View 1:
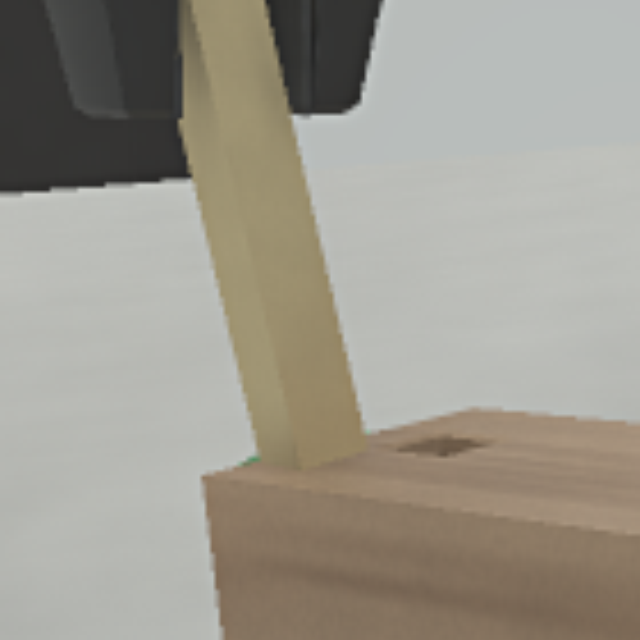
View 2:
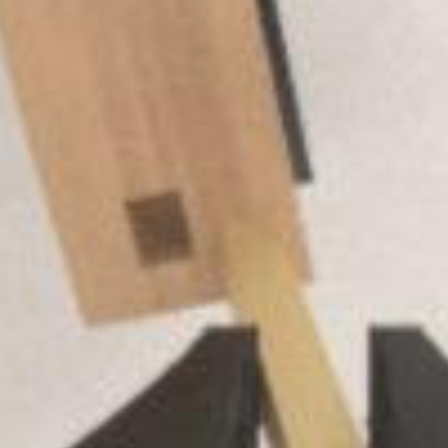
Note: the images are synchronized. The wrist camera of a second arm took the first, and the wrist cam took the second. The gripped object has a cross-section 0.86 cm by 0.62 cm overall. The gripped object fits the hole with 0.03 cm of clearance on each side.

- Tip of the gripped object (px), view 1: [314, 456]
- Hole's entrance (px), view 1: [442, 443]
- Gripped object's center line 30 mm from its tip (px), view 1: [231, 107]
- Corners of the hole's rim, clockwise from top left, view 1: [377, 447], [440, 432], [508, 439], [444, 455]
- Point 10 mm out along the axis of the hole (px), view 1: [429, 328]
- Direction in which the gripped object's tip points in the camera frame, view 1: [0.20, 0.96, 0.17]
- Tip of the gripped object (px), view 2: [248, 252]
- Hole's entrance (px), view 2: [160, 231]
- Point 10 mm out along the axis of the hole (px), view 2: [156, 268]
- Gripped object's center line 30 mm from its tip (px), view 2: [293, 389]
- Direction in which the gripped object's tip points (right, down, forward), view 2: [-0.20, -0.31, 0.93]
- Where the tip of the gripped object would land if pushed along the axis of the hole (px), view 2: [248, 250]
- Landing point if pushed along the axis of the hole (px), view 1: [314, 463]

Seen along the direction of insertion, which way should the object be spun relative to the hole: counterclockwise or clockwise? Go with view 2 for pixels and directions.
It should be spun counterclockwise.

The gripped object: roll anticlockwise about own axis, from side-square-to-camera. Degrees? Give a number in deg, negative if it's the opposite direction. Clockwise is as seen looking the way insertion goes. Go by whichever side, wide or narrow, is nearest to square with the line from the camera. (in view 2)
-14.8

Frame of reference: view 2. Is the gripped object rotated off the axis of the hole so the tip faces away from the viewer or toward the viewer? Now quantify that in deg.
Toward, 1.4 degrees

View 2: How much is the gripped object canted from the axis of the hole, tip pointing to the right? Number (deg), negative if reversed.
-6.1

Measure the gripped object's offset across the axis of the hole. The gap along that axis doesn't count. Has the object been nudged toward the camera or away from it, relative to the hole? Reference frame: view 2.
Away from it

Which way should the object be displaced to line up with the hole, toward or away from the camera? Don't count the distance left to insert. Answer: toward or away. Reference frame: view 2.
toward

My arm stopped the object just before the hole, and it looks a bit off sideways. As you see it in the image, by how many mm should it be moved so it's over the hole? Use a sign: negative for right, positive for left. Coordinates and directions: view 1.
-10.9 mm

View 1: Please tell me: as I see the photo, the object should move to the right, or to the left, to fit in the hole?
To the right
